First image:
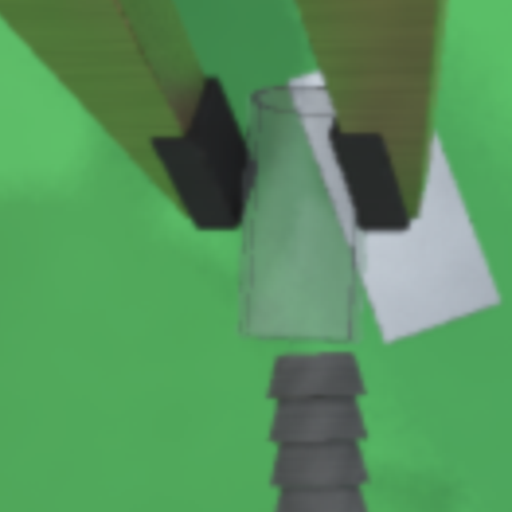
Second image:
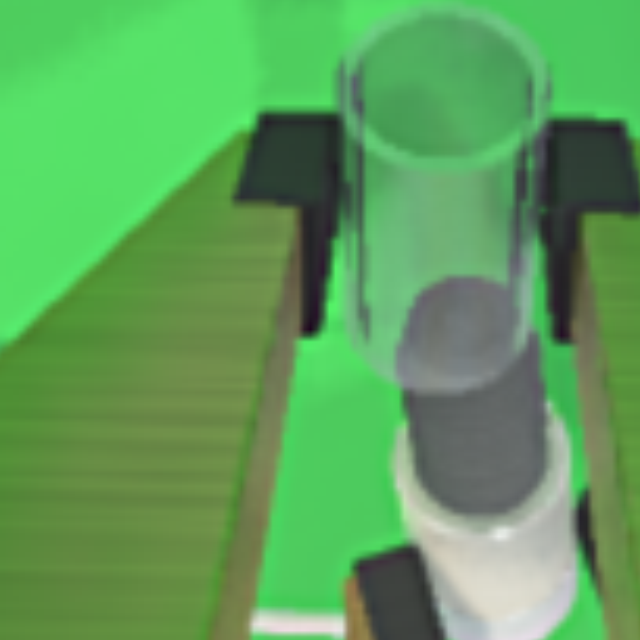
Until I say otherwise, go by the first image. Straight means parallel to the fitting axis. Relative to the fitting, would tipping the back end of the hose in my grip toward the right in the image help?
No

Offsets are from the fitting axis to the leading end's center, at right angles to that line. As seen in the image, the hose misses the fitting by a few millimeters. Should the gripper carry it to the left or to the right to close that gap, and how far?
To the right, 2.2 mm

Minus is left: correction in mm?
2.2 mm

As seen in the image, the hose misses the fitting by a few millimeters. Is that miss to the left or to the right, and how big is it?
To the left, 2.2 mm
